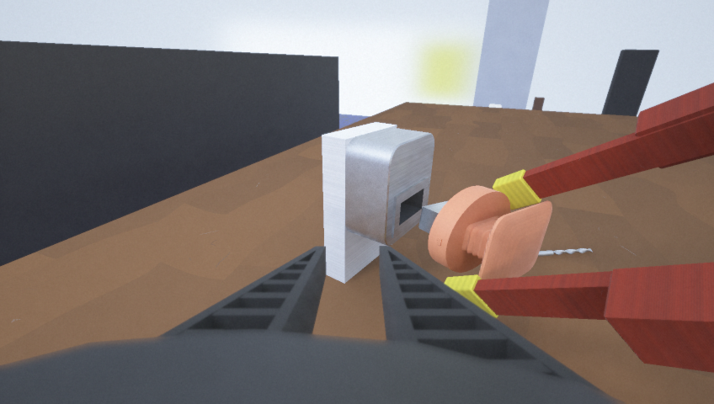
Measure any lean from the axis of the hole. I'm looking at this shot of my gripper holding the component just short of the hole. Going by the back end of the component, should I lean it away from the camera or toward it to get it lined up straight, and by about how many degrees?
Away from the camera, 13°
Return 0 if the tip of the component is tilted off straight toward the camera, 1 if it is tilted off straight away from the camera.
1
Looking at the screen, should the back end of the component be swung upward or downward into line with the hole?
upward
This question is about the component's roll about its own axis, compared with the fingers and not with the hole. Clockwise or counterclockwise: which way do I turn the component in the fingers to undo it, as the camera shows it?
counterclockwise
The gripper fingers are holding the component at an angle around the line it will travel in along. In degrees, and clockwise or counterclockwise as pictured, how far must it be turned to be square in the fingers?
32 degrees, counterclockwise
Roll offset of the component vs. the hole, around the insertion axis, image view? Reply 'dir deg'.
cw 6
